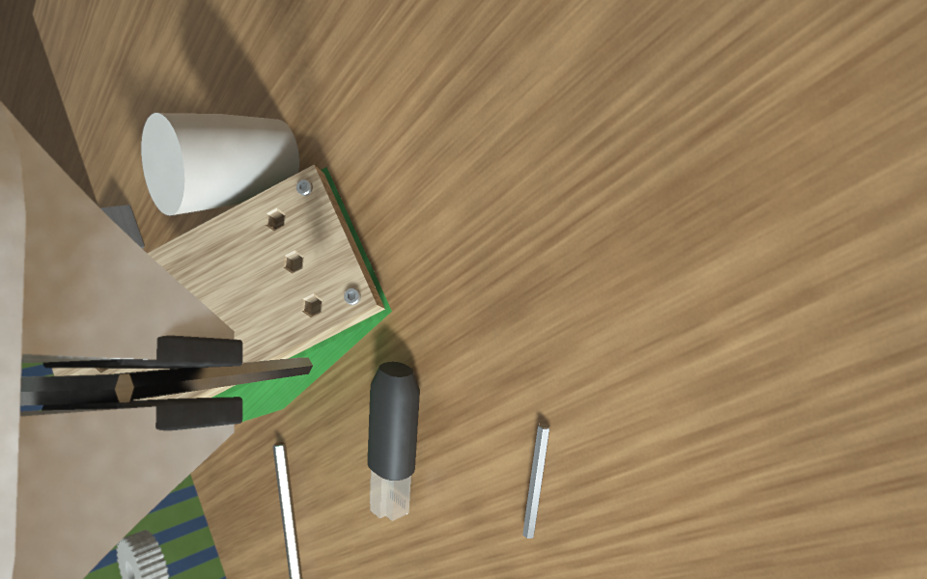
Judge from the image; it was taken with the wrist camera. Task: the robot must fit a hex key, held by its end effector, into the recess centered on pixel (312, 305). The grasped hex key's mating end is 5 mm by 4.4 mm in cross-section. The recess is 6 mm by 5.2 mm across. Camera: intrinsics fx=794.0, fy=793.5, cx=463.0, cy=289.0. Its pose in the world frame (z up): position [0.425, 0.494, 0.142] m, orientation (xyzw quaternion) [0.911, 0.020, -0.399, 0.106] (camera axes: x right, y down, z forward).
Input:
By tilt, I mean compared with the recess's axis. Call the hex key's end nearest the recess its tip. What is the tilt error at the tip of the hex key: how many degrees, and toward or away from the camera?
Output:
3.3° away from the camera
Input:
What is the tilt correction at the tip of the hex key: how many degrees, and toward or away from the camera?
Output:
3.3° toward the camera
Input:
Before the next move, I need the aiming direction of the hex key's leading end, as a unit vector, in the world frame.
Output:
[-0.60, -0.26, -0.76]
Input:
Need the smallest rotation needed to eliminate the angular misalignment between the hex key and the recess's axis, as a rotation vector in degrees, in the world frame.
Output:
[-5, -1, 4]
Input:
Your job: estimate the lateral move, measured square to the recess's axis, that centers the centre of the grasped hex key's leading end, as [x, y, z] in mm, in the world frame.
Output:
[-11.5, 18.3, -0.6]
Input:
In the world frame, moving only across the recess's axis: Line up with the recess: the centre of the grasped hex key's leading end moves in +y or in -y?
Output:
+y
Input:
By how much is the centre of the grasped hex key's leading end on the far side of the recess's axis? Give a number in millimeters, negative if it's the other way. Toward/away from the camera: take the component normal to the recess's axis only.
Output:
-13.9
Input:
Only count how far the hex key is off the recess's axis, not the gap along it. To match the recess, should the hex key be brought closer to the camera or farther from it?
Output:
Farther
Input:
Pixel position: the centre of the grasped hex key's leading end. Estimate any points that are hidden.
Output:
x=304, y=365
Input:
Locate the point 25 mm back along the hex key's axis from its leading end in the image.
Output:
x=265, y=370
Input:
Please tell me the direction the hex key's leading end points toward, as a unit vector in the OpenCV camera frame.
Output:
[0.16, 0.05, 0.99]
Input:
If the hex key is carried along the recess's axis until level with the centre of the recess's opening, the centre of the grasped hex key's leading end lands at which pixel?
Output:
x=337, y=372
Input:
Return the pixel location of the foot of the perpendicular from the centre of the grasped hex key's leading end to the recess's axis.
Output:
x=276, y=291
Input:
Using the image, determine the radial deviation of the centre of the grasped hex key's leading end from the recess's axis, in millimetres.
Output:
21.6
